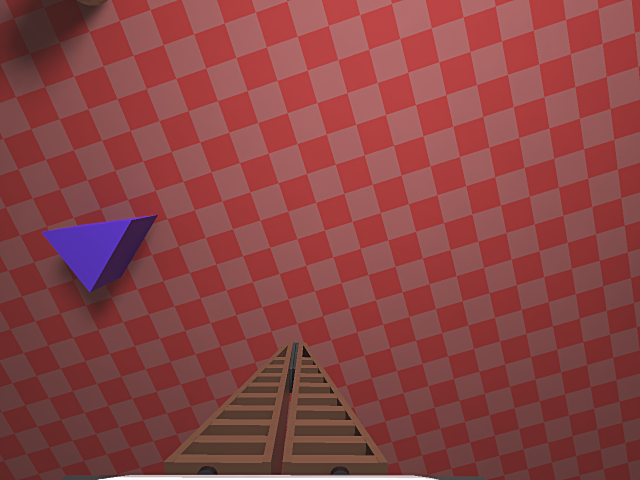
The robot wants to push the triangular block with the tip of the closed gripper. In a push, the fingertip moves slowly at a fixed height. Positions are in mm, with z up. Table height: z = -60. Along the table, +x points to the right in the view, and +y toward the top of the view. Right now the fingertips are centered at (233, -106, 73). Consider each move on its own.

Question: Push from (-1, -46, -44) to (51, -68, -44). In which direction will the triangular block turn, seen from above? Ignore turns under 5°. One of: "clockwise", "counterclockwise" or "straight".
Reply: straight

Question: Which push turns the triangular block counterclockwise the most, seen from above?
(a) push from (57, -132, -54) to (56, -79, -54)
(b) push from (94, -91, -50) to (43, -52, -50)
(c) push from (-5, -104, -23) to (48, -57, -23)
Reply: (b)

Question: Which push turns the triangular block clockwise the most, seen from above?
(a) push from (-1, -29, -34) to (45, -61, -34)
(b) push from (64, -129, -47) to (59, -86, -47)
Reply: (b)

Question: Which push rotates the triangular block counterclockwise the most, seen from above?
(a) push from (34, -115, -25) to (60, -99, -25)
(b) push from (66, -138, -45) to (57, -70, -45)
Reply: (a)
